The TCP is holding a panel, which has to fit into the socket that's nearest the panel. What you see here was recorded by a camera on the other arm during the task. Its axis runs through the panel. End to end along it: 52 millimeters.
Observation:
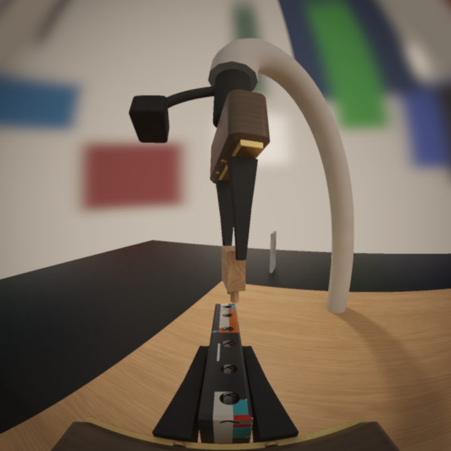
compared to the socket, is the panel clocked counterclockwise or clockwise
counterclockwise

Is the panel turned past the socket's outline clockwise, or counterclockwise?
counterclockwise

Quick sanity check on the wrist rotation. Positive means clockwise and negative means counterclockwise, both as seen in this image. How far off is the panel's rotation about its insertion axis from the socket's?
-8°

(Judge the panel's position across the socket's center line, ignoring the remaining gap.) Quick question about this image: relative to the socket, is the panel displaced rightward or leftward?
It's displaced rightward.

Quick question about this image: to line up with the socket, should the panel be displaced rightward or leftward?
It should be displaced leftward.

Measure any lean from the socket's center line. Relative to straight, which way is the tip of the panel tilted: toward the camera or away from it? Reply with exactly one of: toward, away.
away

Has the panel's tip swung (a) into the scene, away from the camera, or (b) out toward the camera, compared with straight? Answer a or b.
a

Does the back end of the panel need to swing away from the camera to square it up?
Yes

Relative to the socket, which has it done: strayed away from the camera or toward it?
away
